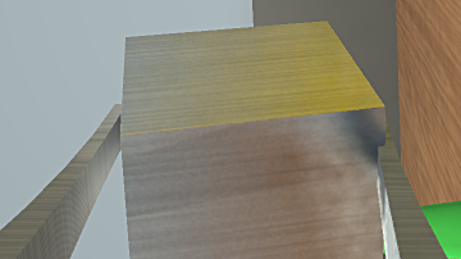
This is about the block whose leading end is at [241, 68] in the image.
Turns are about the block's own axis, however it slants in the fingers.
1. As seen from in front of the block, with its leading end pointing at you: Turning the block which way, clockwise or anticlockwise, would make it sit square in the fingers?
Clockwise
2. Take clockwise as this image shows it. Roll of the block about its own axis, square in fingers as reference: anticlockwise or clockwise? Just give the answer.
Anticlockwise
